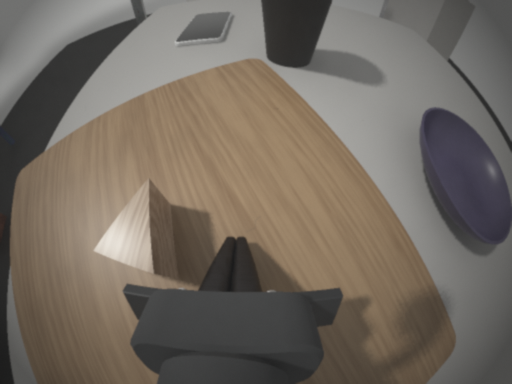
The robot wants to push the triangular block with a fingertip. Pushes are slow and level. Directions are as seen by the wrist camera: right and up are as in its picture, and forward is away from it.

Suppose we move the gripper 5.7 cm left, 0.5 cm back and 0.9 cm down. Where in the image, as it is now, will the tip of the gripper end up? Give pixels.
[151, 254]

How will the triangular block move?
It slides, and turns clockwise by about 50° (seen from above).

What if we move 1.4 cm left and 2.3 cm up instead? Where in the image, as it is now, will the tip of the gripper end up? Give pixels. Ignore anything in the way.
[214, 207]

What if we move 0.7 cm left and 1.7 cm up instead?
[225, 217]
